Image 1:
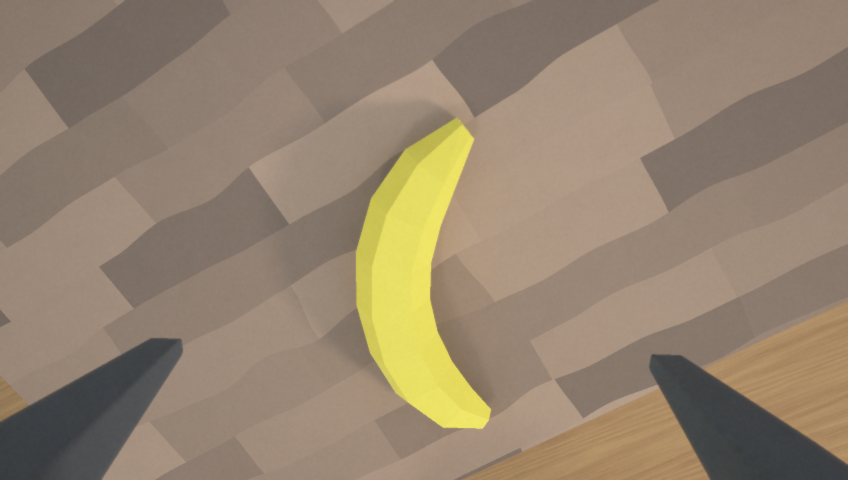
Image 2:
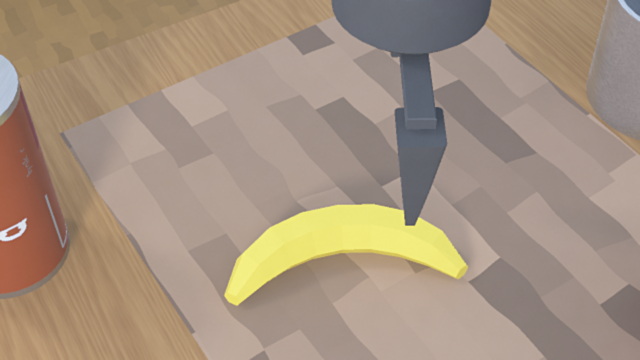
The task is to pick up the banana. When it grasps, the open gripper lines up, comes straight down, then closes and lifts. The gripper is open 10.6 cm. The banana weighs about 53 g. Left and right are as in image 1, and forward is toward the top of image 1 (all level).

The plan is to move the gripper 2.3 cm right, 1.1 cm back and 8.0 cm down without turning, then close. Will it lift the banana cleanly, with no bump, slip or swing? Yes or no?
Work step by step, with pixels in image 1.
Open fingertips: (337, 260) and (629, 270)
Their height above the table: 2.0 cm
Way in: clear.
The fingers overlap it by 0.5 cm from their tips.
They meet a corner or a slope.
That's too steep for friction to hold.
Answer: No

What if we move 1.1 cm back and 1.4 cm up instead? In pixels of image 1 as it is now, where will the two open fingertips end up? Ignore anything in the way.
(163, 424) and (666, 440)

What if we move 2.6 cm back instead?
(197, 441) and (635, 455)
